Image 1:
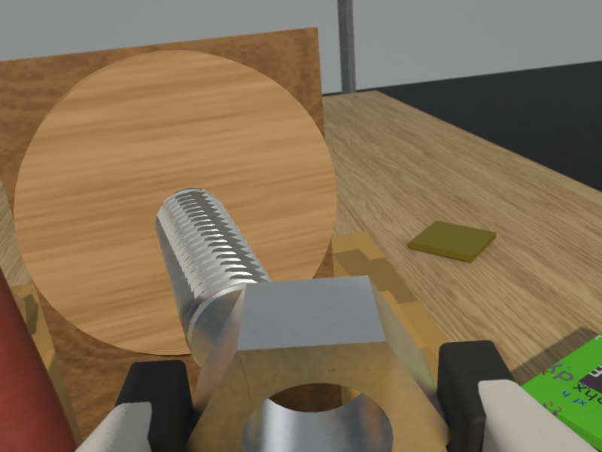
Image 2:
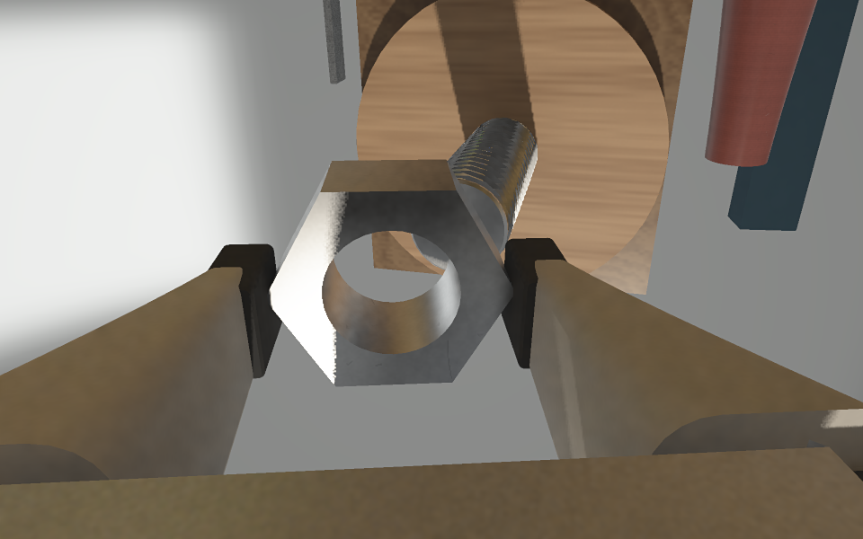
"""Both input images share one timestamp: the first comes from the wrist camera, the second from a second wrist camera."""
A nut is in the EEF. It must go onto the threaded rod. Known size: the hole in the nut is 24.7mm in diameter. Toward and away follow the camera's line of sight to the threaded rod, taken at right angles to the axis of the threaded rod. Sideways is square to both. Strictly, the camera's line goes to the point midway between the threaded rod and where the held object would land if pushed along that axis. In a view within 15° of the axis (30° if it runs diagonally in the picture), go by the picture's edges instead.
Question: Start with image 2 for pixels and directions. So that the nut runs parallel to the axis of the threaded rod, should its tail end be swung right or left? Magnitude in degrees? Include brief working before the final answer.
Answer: Leading end at (391, 250)
20 mm back along its center line: (391, 294)
If it were straight, that would be at (357, 294)
The difference has a component of 33.2 px right
At about 5.34 px/mm, that's 33.2 / 5.34 = 6.2 mm
Its tail end leans asin(6.2 / 20) = 18° that way, so its leading end points left
So: left, 18°
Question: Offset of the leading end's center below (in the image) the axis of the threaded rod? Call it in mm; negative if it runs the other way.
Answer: -0.3
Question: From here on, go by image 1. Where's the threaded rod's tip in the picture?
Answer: (241, 334)
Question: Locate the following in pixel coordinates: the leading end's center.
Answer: (312, 363)
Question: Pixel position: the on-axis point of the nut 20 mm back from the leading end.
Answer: (317, 441)
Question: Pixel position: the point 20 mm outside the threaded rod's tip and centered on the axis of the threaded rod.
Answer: (267, 390)
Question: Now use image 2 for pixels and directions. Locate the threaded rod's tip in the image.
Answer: (457, 229)
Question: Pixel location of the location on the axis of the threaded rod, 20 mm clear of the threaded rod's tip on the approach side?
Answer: (435, 265)
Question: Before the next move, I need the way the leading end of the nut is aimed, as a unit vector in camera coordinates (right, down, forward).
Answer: [-0.07, -0.42, 0.90]
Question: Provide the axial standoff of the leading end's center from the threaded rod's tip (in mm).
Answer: 15.6 mm
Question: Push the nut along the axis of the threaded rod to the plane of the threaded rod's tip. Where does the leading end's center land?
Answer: (412, 223)
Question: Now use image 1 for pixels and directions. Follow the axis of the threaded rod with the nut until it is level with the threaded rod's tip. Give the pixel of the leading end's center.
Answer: (288, 323)
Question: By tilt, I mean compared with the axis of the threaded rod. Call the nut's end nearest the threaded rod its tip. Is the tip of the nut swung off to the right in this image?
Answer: Yes.
